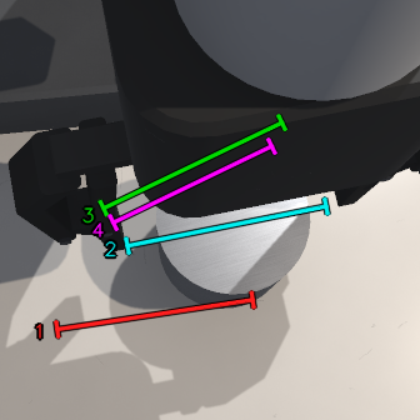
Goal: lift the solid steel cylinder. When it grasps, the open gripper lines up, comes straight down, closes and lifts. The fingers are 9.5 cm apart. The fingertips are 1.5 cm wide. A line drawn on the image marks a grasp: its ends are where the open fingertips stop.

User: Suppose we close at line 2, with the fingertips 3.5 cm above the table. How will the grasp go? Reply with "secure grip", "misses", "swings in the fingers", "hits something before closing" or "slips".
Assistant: secure grip
